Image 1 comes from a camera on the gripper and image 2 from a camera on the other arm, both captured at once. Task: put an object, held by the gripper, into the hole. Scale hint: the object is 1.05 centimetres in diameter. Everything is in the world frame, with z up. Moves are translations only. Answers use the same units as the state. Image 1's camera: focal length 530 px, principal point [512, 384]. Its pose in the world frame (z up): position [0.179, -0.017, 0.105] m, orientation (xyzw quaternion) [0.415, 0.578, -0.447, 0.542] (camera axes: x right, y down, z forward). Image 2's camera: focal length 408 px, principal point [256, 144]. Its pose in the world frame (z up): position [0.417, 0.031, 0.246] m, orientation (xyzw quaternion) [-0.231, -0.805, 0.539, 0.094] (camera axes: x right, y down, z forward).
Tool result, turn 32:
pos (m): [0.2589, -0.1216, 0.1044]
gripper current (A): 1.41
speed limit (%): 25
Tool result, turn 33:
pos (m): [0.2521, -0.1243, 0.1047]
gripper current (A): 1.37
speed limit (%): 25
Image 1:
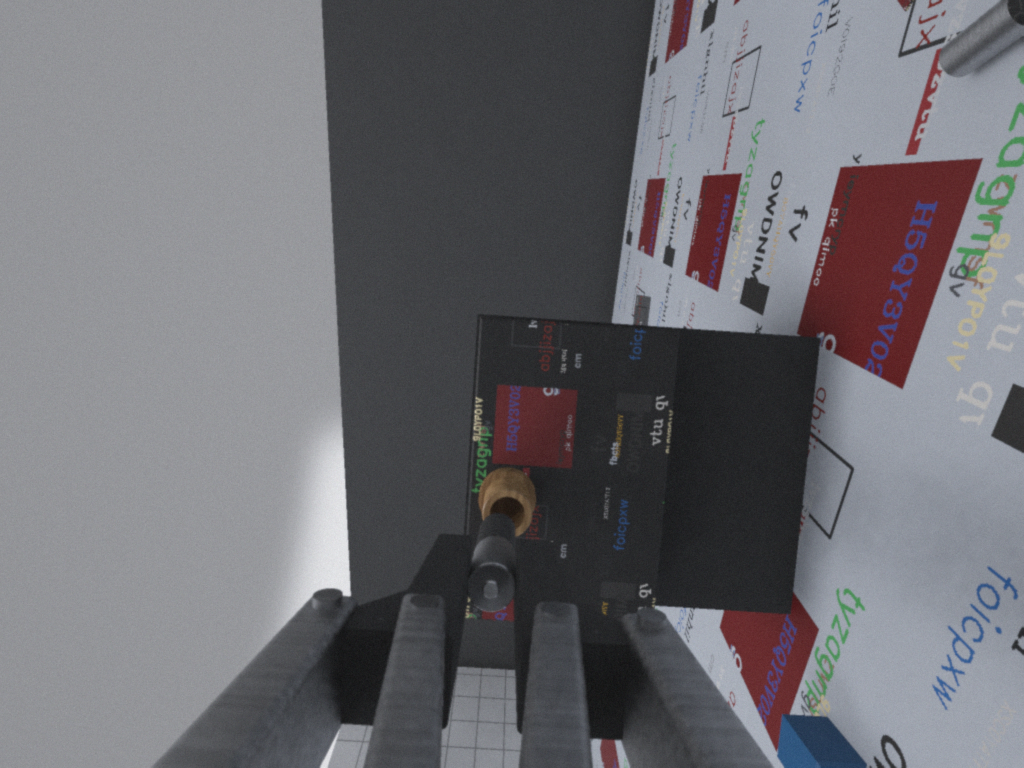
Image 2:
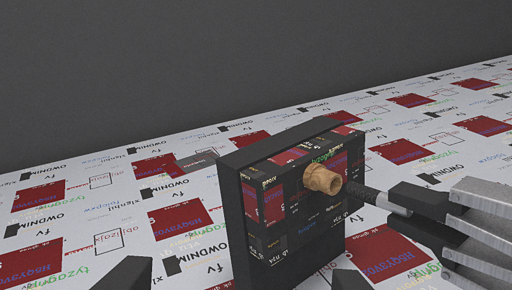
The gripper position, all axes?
[0.2521, -0.1243, 0.1047]
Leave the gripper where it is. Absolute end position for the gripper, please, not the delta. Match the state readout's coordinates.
[0.2521, -0.1243, 0.1047]
